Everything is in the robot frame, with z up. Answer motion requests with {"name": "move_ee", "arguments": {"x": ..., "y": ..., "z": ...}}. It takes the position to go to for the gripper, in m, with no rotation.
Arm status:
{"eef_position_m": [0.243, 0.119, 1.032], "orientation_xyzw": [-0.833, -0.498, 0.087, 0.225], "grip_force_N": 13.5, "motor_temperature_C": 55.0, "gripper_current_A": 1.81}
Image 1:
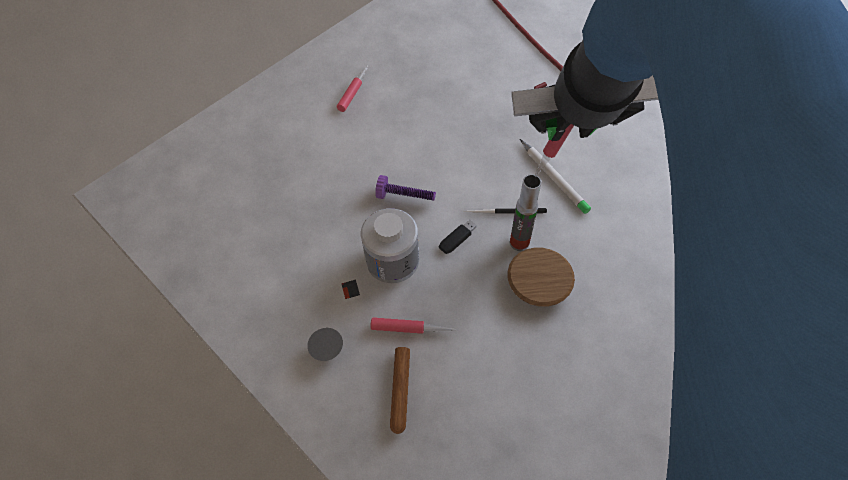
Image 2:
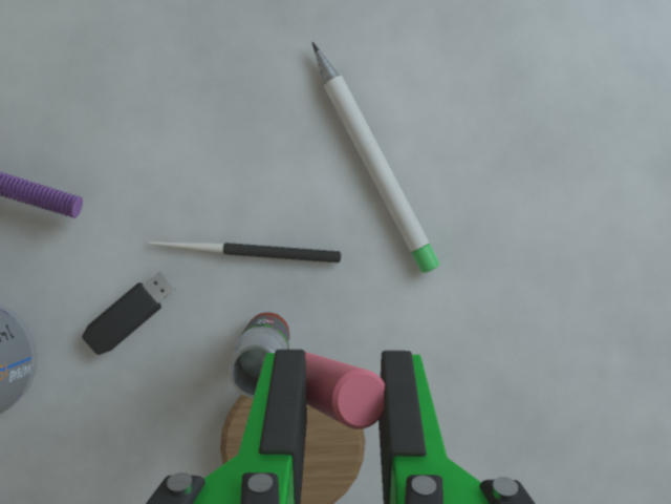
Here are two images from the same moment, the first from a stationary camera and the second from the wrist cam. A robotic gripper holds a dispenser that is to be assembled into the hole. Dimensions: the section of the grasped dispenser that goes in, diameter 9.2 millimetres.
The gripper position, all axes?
[0.243, 0.119, 1.032]
